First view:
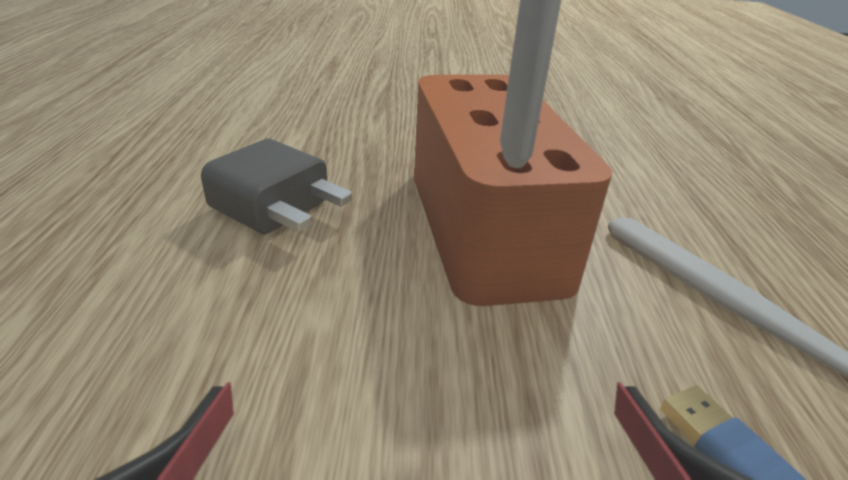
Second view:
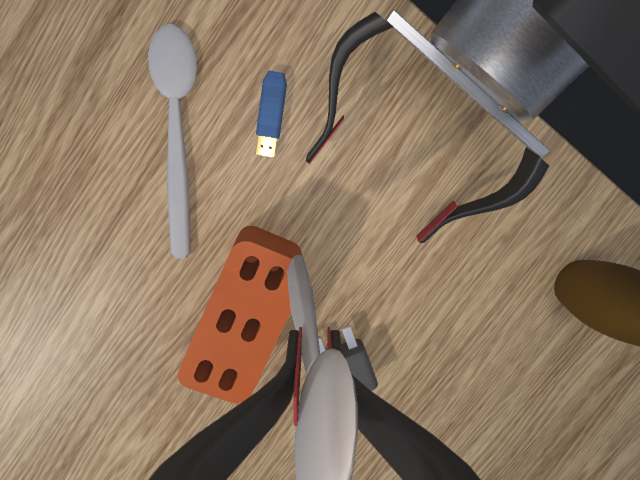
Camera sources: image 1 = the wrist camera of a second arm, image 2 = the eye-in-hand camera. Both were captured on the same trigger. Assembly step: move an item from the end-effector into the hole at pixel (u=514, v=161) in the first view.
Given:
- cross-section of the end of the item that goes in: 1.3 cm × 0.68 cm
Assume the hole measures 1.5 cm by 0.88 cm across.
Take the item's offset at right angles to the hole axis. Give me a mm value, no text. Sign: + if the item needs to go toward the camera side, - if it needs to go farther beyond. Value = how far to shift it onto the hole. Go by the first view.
-16
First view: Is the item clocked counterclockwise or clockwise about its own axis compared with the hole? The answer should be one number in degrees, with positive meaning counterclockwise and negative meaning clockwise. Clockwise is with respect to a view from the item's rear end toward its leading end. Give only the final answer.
0
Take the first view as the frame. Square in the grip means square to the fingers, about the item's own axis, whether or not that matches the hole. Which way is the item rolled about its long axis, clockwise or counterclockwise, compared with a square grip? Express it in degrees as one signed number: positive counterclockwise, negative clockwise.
-25
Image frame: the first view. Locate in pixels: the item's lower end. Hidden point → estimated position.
(513, 161)
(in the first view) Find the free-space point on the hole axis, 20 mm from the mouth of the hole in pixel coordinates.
(524, 97)
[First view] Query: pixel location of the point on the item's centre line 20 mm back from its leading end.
(525, 88)
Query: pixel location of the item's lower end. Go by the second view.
(295, 264)
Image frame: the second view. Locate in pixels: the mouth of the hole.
(274, 278)
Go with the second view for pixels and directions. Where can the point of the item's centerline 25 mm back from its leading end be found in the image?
(298, 279)
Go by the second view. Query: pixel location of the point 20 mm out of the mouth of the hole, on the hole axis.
(274, 291)
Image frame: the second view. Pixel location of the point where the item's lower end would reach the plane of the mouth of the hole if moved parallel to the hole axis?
(294, 260)
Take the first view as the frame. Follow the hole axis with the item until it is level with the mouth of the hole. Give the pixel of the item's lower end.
(509, 185)
